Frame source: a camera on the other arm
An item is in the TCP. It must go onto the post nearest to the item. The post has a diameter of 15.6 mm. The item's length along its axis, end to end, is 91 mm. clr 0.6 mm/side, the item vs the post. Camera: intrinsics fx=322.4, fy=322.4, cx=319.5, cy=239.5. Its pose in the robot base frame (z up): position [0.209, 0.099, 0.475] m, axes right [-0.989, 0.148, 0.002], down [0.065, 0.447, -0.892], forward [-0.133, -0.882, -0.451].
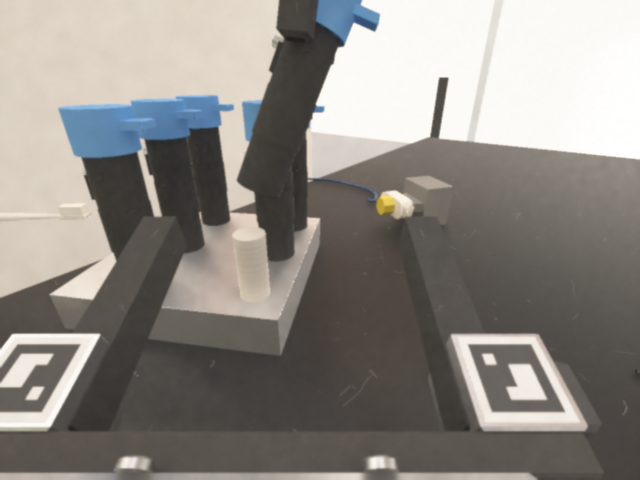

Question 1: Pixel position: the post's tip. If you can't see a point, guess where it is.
[248, 233]
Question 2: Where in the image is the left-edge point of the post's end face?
[232, 235]
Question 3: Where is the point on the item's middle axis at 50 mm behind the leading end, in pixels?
[296, 84]
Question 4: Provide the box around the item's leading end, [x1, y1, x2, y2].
[236, 179, 279, 198]
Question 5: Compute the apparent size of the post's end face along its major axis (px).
33 px
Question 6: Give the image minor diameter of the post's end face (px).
14 px
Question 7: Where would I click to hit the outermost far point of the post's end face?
[248, 227]
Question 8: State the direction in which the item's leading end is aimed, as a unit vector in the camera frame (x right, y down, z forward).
[-0.39, 0.87, 0.29]
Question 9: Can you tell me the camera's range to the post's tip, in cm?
16.0 cm
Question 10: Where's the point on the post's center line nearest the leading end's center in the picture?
[244, 196]
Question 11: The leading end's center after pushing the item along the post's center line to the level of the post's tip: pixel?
[261, 224]
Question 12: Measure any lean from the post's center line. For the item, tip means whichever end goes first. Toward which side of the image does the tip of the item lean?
Left
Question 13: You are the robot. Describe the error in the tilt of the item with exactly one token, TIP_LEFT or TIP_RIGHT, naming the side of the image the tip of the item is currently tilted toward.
TIP_LEFT
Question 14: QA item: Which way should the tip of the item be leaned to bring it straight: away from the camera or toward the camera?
The tip should be leaned 3° away from the camera.
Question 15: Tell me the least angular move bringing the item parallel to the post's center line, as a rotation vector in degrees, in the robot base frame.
[-5, 24, 0]
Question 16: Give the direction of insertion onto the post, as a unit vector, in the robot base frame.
[0.00, 0.00, -1.00]
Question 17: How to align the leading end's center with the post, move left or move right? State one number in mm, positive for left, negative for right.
7
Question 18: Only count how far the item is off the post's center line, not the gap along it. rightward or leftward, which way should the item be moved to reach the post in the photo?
leftward
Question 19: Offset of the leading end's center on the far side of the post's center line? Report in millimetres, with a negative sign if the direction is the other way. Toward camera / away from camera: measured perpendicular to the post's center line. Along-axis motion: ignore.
10
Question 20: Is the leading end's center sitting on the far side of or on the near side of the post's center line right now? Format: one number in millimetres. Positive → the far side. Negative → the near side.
10
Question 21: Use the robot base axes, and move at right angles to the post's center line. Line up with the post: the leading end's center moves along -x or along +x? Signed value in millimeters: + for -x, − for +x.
-6
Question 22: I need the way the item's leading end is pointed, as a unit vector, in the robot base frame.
[0.41, 0.08, -0.91]
